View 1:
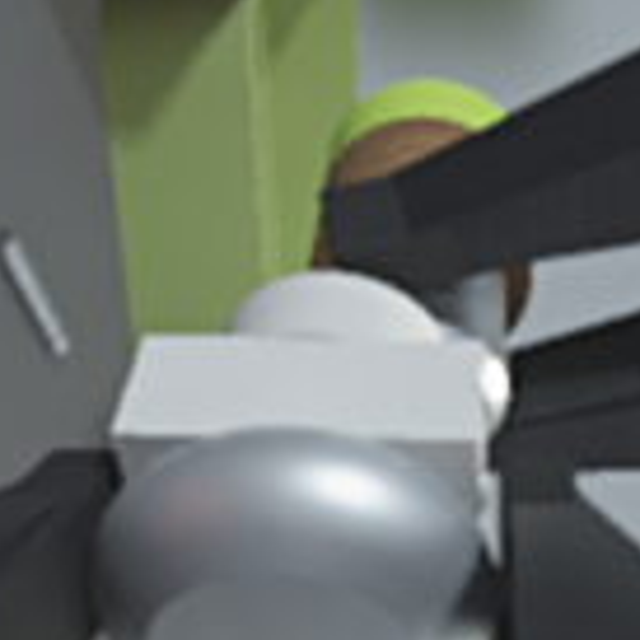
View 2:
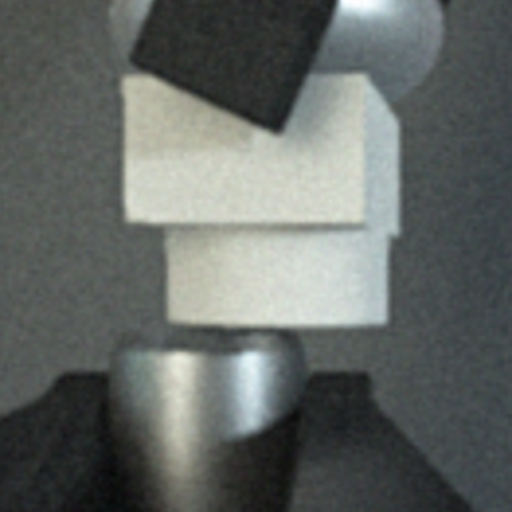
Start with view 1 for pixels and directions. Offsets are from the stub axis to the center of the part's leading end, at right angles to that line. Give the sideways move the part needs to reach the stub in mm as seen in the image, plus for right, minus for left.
+9.8 mm
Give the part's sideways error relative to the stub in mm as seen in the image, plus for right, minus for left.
-9.8 mm
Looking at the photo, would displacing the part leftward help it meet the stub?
No
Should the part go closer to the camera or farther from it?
Farther
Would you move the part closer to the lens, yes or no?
No
